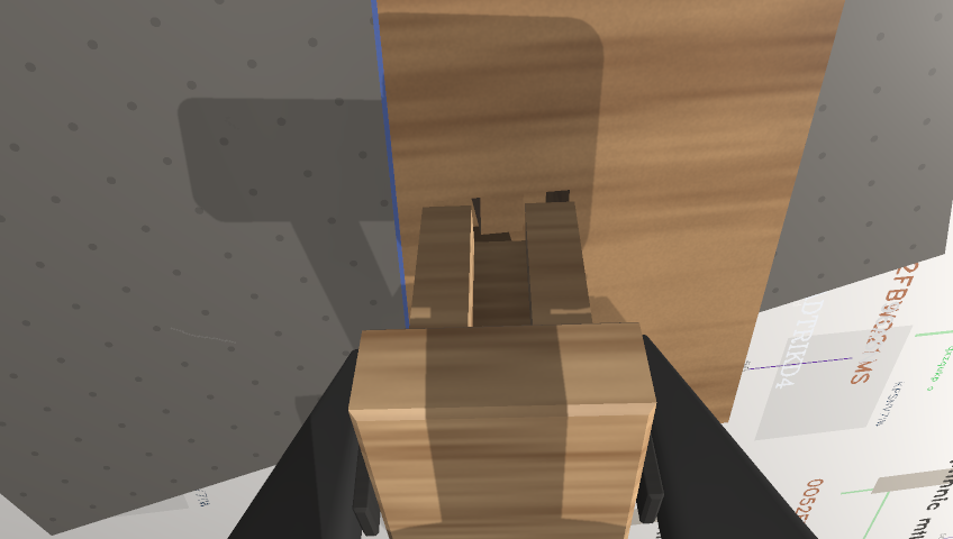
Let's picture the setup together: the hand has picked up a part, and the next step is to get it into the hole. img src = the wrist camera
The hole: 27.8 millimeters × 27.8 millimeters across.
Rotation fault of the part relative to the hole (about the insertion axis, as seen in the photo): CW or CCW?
CCW

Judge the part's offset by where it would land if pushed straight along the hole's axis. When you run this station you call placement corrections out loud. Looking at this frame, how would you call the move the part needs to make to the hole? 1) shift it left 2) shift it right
2

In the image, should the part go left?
No

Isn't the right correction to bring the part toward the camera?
No

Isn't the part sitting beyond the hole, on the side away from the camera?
No

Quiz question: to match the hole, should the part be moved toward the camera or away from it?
Away from it

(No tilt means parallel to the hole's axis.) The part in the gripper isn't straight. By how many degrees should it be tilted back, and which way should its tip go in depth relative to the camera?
6°, tip away from the camera

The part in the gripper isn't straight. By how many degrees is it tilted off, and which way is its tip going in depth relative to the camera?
6°, tip toward the camera

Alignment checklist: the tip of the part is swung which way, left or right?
right

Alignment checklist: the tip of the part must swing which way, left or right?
left
